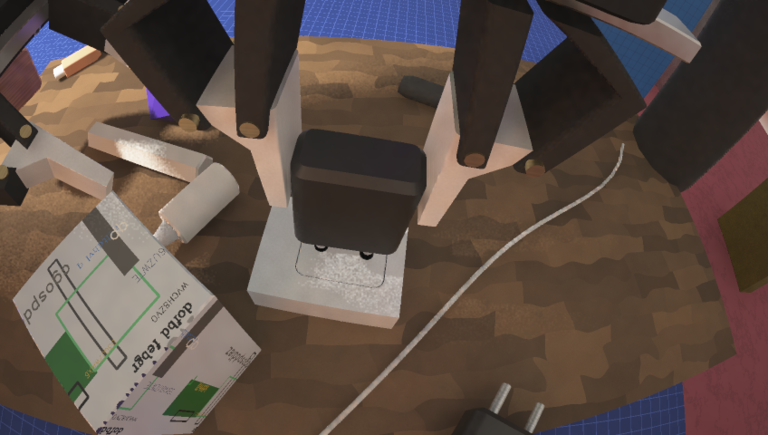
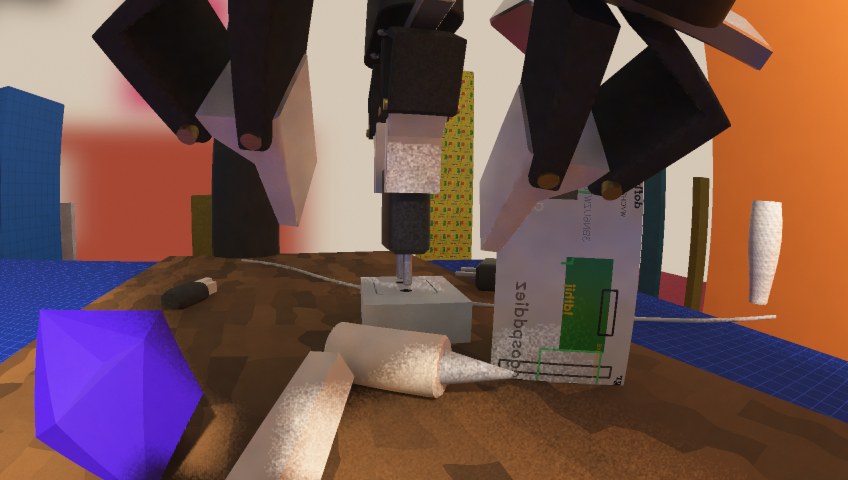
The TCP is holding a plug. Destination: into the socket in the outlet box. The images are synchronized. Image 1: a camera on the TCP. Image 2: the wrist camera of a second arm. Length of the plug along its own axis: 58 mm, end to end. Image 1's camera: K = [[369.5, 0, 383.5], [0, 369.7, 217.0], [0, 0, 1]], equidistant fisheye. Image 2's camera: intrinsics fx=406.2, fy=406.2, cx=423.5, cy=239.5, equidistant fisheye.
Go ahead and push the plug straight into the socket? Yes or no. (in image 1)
No. Roll the plug 3° clockwise, as seen from its top. Then push it straight in.
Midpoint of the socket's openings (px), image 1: (343, 249)
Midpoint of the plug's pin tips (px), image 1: (344, 247)
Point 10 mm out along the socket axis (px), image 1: (345, 238)
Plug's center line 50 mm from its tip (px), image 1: (358, 172)
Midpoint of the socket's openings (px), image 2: (403, 286)
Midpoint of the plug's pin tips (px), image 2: (404, 281)
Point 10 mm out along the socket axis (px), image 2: (403, 266)
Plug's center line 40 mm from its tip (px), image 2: (404, 200)
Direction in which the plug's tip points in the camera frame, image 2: [-0.01, 1.00, 0.07]
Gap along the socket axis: 2 mm
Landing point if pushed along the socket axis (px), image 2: (403, 286)
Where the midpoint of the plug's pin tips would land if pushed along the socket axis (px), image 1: (344, 250)
